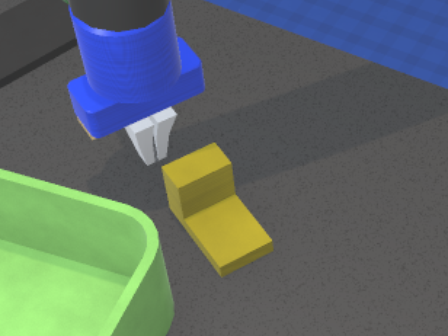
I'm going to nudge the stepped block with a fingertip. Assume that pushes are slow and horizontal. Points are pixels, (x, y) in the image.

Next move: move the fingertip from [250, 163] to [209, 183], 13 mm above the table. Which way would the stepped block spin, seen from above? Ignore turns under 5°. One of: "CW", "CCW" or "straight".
CCW
